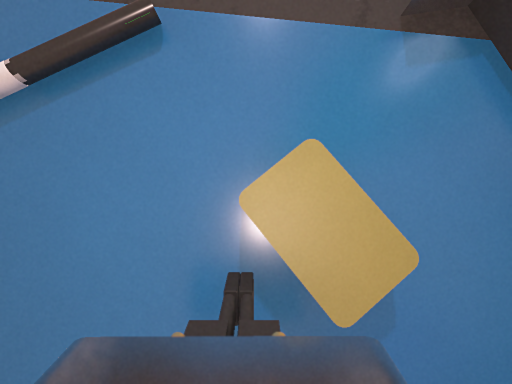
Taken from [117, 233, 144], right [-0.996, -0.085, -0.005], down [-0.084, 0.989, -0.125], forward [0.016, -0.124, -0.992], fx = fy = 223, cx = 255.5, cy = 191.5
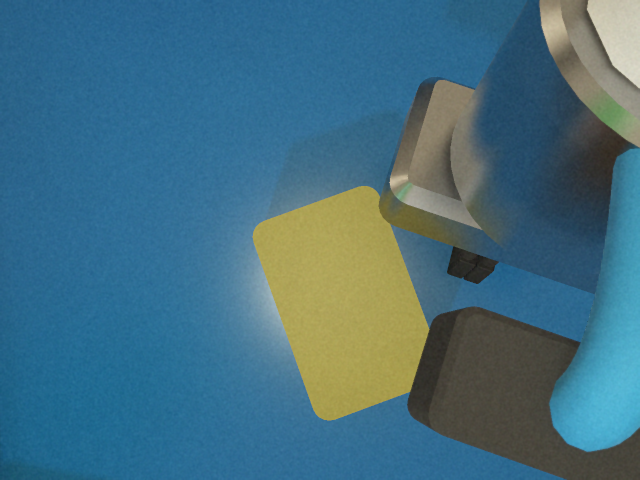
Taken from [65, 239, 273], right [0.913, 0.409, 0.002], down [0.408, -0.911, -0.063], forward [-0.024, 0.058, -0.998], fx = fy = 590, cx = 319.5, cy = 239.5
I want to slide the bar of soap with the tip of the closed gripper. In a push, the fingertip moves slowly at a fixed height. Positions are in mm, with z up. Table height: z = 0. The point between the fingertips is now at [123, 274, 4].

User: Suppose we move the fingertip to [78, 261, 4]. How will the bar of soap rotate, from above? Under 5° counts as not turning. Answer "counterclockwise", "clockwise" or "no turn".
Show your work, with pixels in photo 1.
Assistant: The push goes from [240, 287] to [317, 271].
In photo 1, it goes mostly right.
The center of mass is at [320, 227].
The push's line passes below the center of mass.
Pushing right, below the center of mass, turns it counterclockwise.
Answer: counterclockwise

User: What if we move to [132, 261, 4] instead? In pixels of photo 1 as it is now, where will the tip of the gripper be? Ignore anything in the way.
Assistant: [228, 262]

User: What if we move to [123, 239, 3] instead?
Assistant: [246, 228]

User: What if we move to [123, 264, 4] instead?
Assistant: [242, 269]
